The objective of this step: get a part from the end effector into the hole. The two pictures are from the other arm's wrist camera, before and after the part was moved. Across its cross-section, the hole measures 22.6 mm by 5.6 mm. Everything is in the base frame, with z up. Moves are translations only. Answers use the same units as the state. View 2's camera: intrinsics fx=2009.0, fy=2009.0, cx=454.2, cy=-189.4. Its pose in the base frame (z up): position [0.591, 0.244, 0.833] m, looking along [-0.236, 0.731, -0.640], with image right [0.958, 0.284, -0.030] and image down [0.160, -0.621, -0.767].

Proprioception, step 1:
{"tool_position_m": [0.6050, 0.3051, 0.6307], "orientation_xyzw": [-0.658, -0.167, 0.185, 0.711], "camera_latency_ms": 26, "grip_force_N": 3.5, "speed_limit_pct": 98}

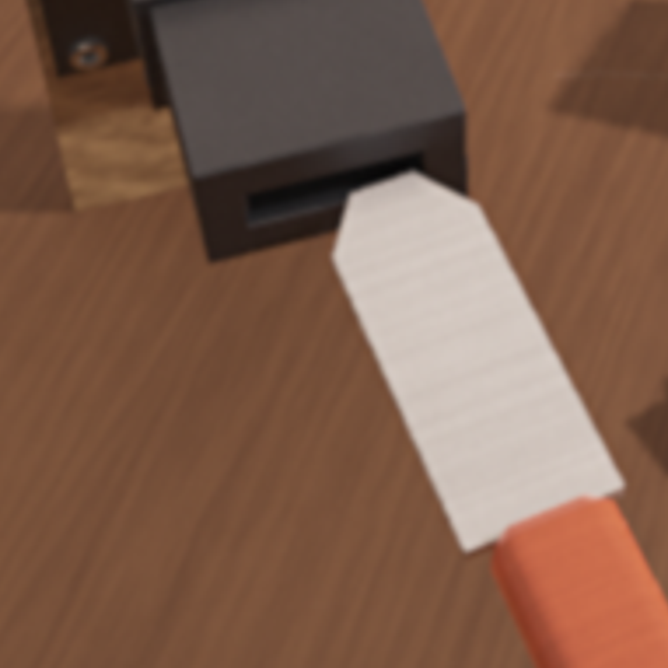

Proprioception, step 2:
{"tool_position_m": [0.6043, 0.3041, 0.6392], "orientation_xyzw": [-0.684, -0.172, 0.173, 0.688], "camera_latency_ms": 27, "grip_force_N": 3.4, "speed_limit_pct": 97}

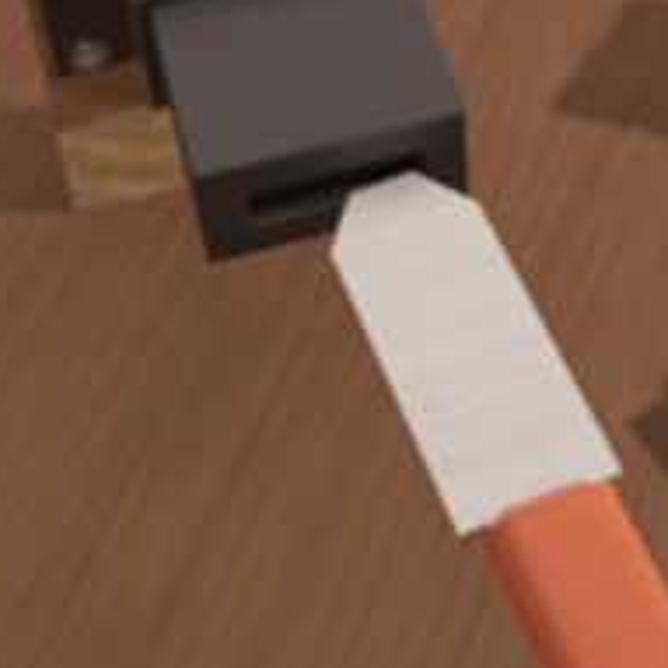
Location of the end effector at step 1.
[0.6050, 0.3051, 0.6307]
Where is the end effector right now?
[0.6043, 0.3041, 0.6392]
